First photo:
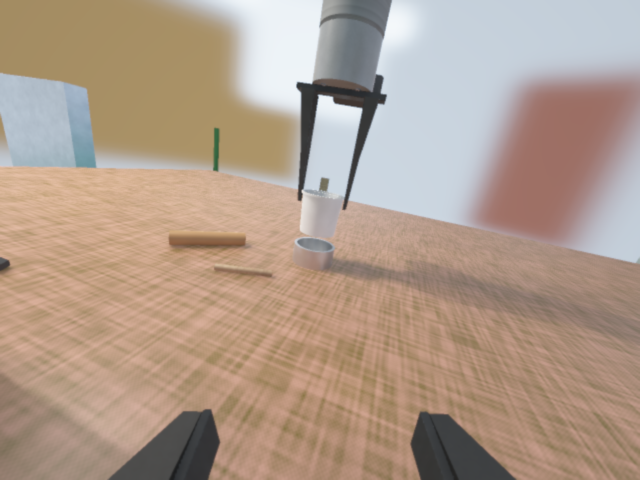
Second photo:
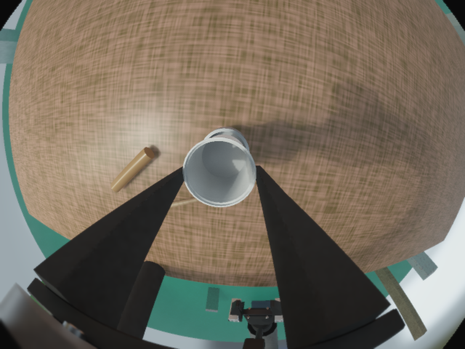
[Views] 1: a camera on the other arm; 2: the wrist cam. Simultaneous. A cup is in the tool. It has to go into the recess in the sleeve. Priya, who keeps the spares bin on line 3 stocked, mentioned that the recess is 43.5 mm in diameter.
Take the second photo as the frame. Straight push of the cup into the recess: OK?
Yes. It's lined up and straight, so guide it straight in.
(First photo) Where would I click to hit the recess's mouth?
[314, 244]
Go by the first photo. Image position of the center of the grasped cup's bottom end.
[317, 231]
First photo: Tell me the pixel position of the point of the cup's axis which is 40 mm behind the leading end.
[322, 198]
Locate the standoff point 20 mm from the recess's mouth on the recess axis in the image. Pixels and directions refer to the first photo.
[317, 228]
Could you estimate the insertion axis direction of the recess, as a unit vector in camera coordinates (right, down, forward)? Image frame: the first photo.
[-0.17, 0.93, 0.32]
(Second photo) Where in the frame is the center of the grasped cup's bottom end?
[223, 157]
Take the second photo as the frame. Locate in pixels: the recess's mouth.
[224, 153]
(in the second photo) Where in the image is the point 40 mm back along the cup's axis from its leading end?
[219, 172]
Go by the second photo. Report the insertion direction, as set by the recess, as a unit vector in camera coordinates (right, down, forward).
[0.02, -0.35, 0.94]
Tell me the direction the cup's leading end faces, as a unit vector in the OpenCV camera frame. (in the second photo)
[0.02, -0.35, 0.94]
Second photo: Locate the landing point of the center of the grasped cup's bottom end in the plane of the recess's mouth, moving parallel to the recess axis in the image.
[224, 153]
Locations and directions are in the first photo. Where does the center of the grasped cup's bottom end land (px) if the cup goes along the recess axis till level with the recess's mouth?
[314, 244]
